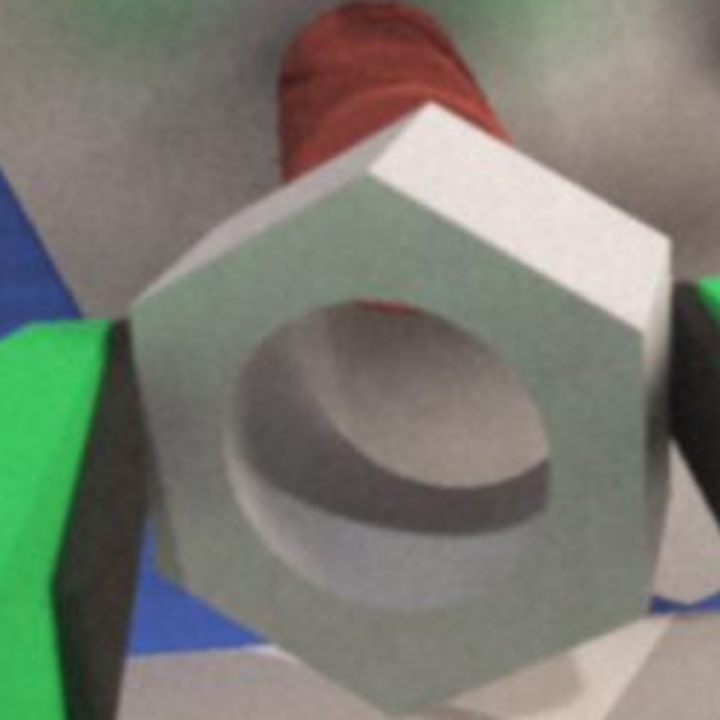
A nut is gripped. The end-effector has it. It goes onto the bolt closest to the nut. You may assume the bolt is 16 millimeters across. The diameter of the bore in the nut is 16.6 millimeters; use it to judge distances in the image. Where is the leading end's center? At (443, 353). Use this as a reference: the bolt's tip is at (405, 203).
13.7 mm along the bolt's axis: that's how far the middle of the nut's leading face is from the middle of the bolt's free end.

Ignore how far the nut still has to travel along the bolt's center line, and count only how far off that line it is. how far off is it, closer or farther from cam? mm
farther, 4.9 mm
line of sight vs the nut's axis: 26°
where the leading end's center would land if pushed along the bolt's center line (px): (419, 274)
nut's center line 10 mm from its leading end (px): (400, 428)

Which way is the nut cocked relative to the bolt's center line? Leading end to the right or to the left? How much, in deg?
right, 18°
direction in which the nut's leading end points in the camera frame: [0.26, -0.26, 0.93]
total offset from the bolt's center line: 4.9 mm
